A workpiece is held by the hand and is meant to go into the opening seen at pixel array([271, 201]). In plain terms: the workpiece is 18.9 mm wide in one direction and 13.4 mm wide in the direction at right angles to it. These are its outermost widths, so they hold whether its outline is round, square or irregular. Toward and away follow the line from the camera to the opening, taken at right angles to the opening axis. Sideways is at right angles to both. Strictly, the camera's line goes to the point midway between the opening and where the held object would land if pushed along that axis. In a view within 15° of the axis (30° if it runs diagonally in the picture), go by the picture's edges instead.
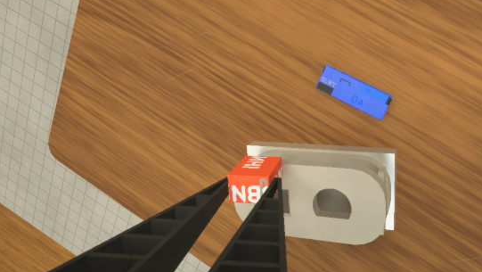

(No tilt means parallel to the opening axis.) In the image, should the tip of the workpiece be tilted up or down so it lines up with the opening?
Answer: down
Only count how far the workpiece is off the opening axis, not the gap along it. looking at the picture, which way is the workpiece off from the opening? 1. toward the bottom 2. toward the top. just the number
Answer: 2
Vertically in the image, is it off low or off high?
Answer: High
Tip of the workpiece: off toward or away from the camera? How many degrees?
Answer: Away, 9°
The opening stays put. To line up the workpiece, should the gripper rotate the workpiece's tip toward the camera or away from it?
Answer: Rotate the tip 9° toward the camera.
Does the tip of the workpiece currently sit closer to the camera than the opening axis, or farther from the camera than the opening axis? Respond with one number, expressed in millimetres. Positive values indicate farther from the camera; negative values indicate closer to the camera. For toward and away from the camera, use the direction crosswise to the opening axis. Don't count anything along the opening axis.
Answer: -13.0
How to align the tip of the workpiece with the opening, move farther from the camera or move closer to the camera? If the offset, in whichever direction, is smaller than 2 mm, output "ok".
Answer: Farther
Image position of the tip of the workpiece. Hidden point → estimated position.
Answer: [264, 167]
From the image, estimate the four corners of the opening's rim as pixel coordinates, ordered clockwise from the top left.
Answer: [254, 187], [287, 190], [288, 214], [256, 210]
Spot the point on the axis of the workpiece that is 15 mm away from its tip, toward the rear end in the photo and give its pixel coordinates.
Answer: [256, 178]
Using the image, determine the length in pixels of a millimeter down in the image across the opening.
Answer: 1.8
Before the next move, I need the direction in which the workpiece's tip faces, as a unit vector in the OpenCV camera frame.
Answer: [0.08, -0.26, 0.96]
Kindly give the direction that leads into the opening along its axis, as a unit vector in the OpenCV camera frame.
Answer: [0.28, -0.25, 0.93]
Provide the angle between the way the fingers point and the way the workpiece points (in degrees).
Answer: 0
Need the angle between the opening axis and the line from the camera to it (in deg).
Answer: 36
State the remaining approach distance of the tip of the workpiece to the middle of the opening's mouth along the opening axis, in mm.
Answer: 3.6 mm
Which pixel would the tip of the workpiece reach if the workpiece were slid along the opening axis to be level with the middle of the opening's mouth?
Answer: [267, 165]
